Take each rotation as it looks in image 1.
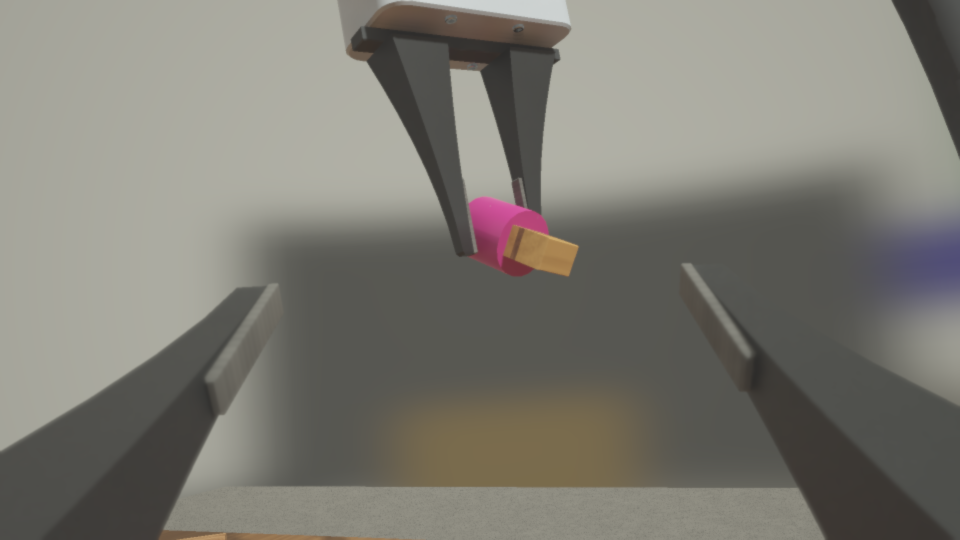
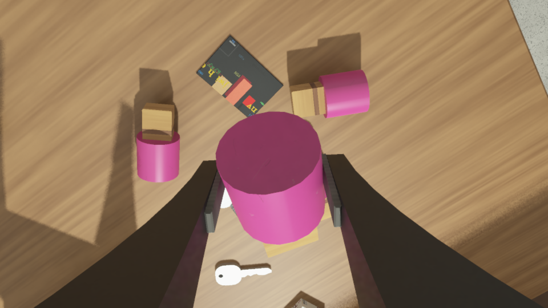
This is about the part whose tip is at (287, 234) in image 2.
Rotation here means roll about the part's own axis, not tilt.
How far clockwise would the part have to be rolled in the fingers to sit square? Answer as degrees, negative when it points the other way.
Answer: -16

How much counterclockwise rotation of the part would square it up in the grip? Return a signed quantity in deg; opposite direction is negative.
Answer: 16

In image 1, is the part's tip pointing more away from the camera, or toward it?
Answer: Toward
